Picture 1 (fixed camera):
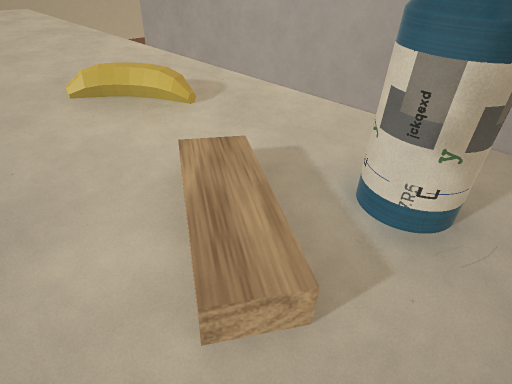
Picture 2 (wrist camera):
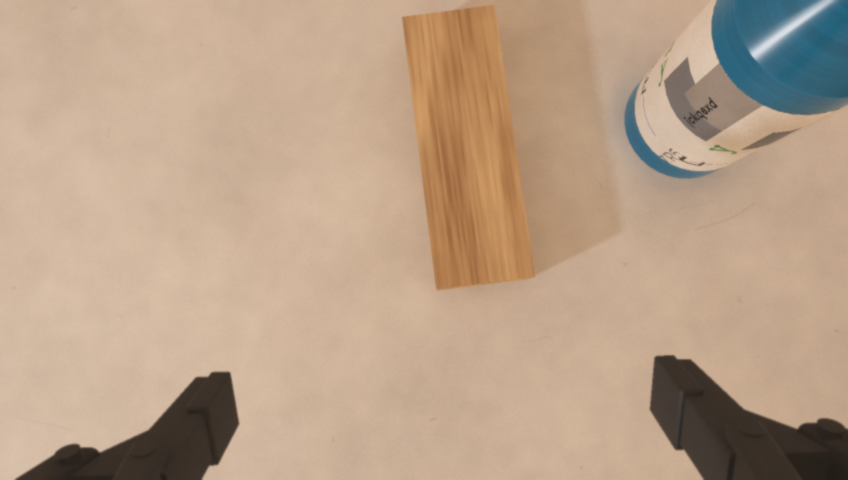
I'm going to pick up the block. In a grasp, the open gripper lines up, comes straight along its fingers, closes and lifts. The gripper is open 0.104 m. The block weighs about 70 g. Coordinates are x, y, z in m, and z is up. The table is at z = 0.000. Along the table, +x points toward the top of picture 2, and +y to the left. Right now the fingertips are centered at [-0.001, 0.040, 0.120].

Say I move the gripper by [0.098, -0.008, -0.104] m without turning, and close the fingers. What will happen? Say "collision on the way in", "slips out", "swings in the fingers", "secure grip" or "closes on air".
secure grip

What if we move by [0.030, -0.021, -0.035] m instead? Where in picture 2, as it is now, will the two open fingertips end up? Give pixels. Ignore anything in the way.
[344, 285] and [672, 272]

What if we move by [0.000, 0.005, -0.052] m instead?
[276, 374] and [579, 363]

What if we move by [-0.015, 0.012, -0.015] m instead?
[210, 444] and [588, 431]

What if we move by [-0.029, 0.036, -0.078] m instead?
[212, 444] and [483, 435]
